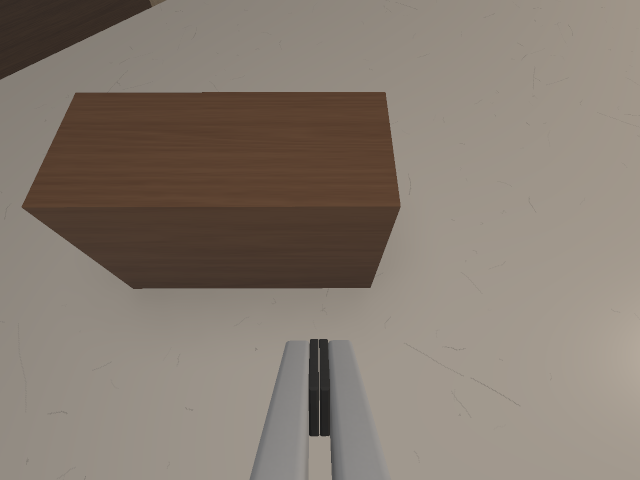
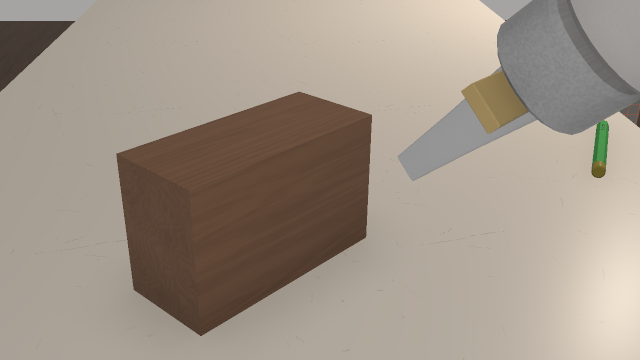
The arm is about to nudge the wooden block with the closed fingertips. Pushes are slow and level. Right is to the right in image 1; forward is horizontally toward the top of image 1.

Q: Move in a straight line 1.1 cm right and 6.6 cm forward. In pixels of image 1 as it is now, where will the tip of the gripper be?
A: (350, 172)

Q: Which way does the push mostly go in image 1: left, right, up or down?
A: up

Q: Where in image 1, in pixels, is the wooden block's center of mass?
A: (242, 203)

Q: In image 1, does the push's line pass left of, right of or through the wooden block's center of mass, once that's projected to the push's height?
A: Right of it

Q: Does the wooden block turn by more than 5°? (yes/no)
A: yes

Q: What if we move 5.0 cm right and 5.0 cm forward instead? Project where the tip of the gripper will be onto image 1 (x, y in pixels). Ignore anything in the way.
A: (465, 208)

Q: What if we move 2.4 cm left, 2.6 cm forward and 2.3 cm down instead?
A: (253, 296)
